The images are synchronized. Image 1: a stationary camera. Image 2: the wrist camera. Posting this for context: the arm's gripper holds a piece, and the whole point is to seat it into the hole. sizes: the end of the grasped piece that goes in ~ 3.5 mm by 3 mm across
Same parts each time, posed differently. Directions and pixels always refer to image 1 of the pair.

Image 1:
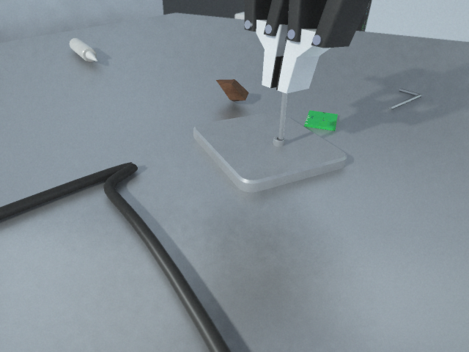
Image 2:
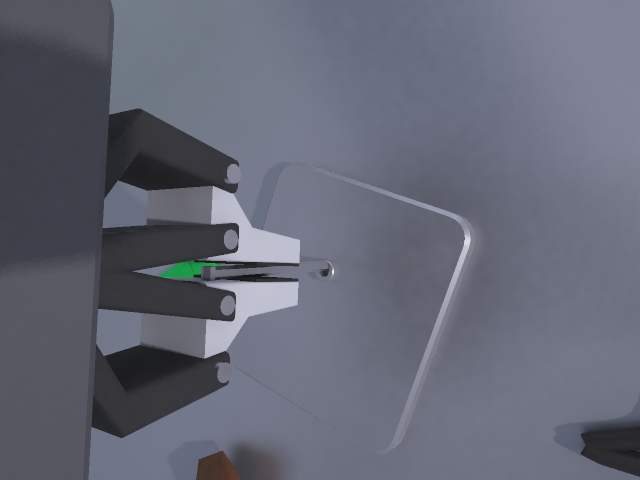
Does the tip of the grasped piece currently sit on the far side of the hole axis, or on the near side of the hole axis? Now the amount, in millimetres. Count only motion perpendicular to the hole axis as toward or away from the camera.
Near side, 1.5 mm

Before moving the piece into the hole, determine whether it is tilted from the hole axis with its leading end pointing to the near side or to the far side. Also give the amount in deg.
Far side, 1°

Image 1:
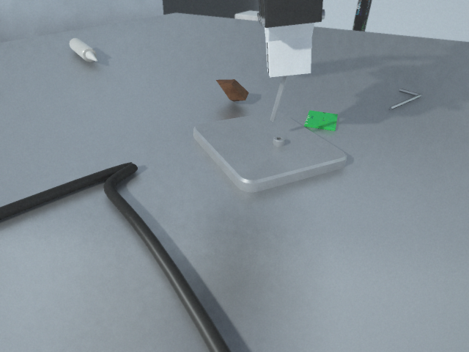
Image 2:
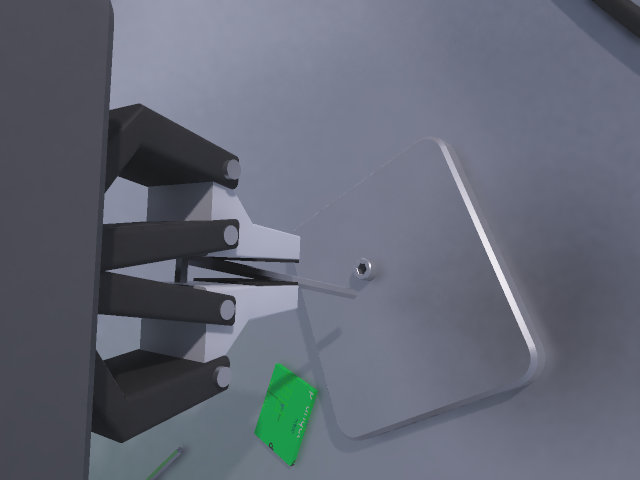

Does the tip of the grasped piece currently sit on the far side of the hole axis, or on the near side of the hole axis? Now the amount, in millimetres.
Far side, 8.3 mm

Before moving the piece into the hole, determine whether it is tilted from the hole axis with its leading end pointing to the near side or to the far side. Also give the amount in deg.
Far side, 4°

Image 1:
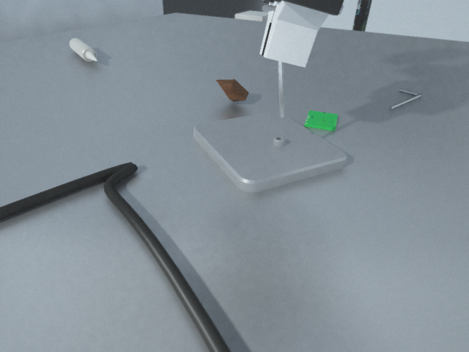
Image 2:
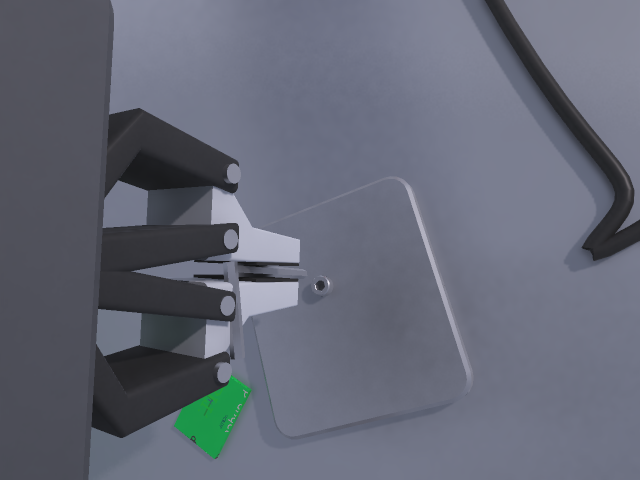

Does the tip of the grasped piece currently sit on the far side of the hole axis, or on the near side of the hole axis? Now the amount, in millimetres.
Near side, 2.7 mm

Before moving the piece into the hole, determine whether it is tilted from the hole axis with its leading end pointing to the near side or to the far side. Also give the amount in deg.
Near side, 2°

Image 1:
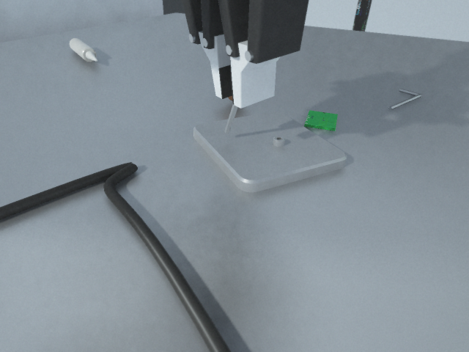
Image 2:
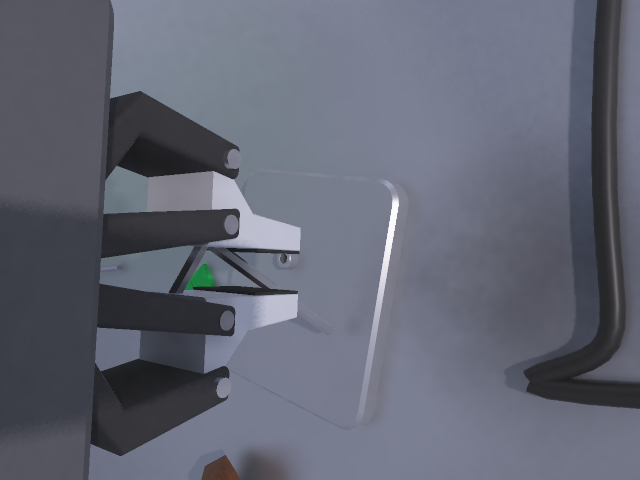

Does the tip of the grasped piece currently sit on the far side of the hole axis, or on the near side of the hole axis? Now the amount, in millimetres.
Far side, 1.8 mm

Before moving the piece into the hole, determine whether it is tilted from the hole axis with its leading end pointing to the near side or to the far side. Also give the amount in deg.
Far side, 23°

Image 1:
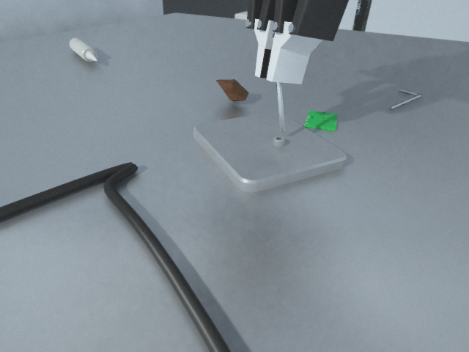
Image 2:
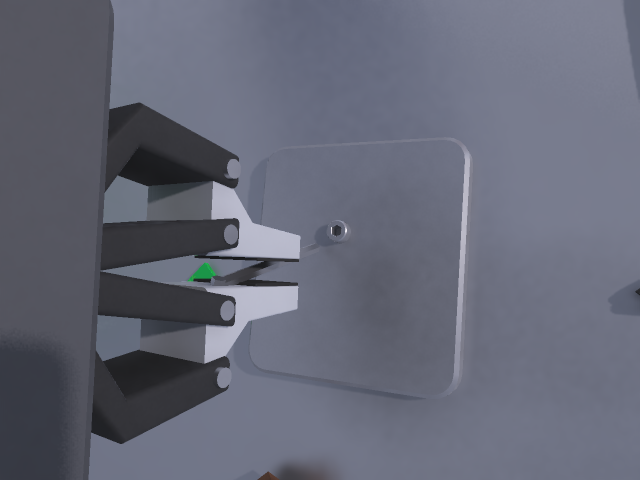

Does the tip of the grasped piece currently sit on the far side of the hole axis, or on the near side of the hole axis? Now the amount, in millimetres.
Far side, 9.0 mm

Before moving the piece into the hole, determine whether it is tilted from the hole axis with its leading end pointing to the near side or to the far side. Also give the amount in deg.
Near side, 11°
